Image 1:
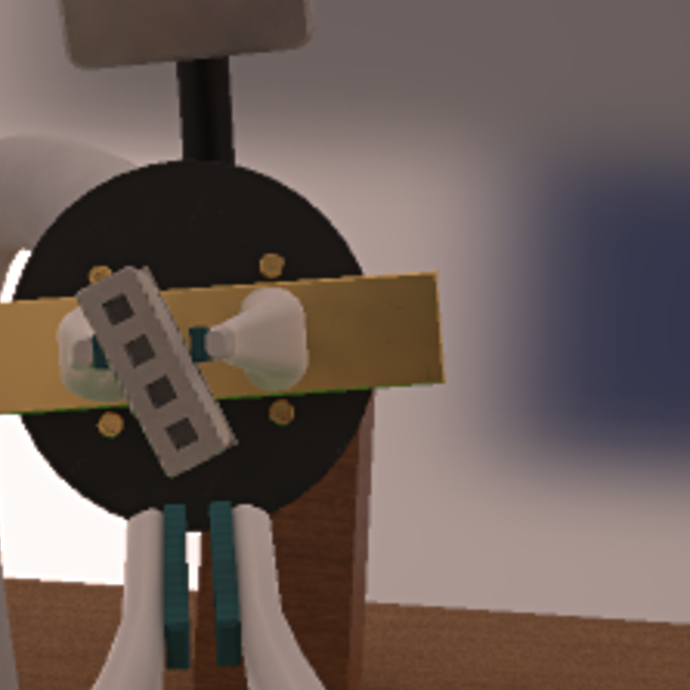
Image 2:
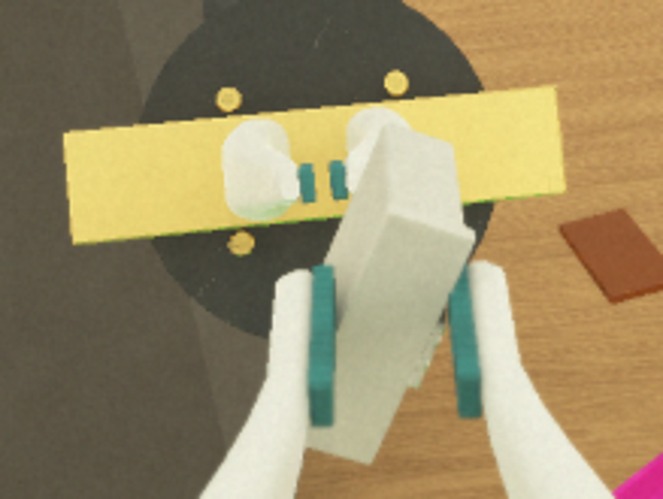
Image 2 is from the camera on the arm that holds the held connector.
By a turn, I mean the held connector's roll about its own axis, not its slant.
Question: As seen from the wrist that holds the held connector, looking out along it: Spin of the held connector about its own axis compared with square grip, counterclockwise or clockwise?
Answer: Clockwise
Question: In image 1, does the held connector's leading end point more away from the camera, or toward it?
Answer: Toward
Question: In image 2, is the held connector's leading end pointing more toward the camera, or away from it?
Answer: Away
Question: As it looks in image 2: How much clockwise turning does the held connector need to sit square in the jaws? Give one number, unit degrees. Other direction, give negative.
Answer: -23
